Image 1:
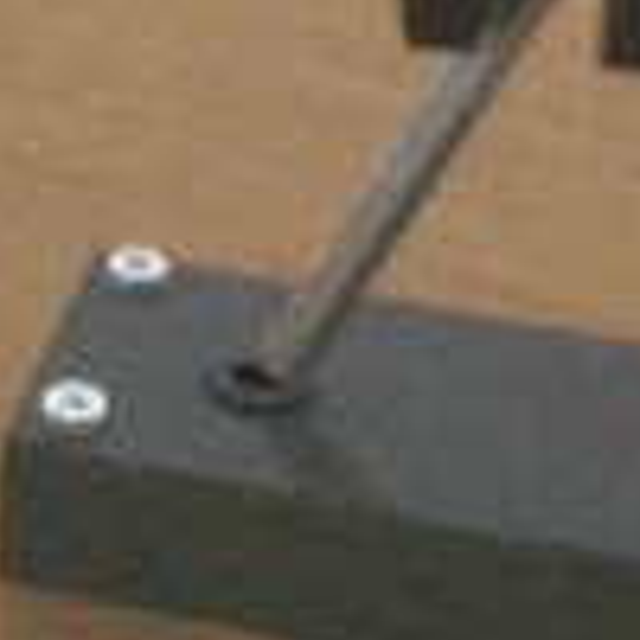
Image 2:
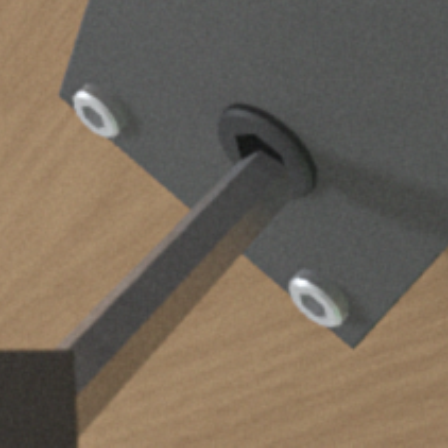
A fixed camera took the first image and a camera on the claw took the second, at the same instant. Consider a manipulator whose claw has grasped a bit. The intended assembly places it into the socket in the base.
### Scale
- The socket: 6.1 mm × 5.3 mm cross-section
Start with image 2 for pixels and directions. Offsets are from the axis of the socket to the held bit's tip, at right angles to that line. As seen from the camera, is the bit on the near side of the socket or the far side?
near
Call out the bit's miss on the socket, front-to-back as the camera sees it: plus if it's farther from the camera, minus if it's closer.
-2.1 mm
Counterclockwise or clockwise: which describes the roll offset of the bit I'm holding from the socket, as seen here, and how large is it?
Counterclockwise, 8.9°.
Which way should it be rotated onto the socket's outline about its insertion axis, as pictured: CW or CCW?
CW
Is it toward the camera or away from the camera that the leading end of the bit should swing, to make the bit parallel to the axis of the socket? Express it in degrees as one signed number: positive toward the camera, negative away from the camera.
23.2
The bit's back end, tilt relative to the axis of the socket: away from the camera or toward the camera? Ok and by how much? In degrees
Toward, 23.2°
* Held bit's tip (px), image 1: [279, 367]
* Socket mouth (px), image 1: [259, 376]
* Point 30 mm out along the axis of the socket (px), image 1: [288, 83]
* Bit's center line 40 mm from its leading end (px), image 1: [500, 29]
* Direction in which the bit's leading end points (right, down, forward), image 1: [-0.39, 0.79, 0.48]
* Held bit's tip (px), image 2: [266, 177]
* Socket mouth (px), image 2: [260, 157]
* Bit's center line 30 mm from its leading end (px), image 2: [95, 360]
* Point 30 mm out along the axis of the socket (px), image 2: [48, 399]
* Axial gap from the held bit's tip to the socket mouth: 2.3 mm
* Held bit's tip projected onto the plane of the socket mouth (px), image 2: [281, 160]
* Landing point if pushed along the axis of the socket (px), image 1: [277, 389]
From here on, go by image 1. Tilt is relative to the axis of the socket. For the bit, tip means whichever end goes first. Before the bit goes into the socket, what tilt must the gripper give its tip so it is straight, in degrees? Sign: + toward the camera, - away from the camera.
+3.5°
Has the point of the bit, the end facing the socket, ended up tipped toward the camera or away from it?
Away from it
